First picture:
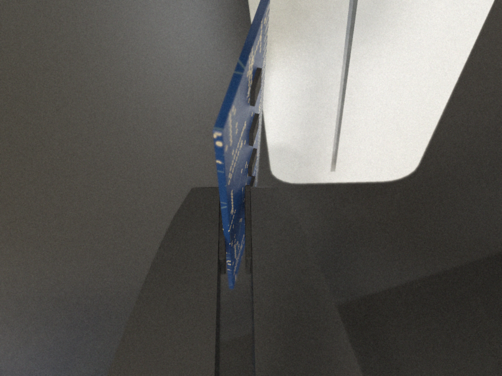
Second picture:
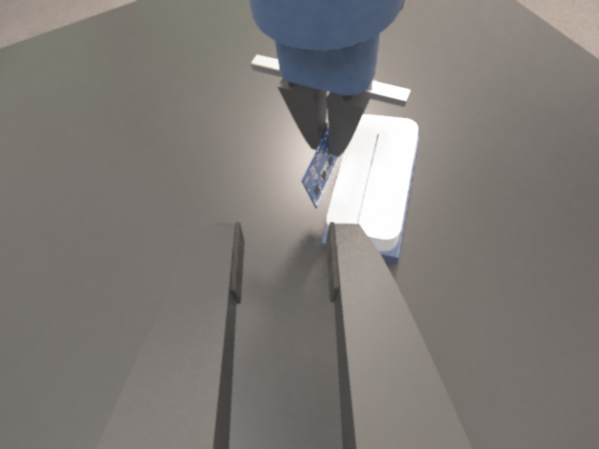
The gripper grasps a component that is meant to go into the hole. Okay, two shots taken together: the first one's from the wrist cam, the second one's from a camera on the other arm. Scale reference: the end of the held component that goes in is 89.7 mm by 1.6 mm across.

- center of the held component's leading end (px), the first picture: [258, 135]
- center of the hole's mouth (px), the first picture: [342, 91]
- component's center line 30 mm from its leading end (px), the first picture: [231, 227]
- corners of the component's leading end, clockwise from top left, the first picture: [262, 4], [270, 5], [256, 202], [252, 201]
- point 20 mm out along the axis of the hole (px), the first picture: [348, 146]
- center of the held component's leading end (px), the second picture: [337, 162]
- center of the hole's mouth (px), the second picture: [368, 175]
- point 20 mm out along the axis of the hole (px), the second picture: [369, 160]
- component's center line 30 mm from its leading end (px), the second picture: [327, 135]
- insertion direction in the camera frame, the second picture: [0.14, 0.46, 0.88]
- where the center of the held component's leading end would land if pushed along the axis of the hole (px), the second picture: [338, 172]
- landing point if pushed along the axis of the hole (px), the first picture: [259, 99]

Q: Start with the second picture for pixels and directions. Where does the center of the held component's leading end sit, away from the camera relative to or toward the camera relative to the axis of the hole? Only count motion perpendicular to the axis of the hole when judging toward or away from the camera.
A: away

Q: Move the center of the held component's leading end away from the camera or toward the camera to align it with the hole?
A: toward

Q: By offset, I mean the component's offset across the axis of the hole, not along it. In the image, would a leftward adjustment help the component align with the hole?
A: No

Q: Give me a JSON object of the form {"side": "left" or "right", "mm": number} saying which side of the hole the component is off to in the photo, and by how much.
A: {"side": "left", "mm": 24.9}

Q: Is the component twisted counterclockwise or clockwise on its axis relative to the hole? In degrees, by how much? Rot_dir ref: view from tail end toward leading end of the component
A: clockwise, 7.9 deg

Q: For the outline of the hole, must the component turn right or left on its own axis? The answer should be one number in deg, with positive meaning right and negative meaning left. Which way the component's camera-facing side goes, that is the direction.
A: 7.9

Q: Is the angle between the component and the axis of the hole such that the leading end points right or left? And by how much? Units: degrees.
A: right, 10.9 deg

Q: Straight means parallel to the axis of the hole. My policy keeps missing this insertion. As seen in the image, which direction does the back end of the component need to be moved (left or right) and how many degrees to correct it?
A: Right, 10.9 degrees

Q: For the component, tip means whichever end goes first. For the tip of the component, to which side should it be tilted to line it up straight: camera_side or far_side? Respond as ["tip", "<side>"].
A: ["tip", "far_side"]

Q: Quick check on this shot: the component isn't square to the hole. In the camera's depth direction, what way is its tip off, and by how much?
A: Toward the camera, 3.5°

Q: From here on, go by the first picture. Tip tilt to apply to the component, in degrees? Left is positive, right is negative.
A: +11.4°
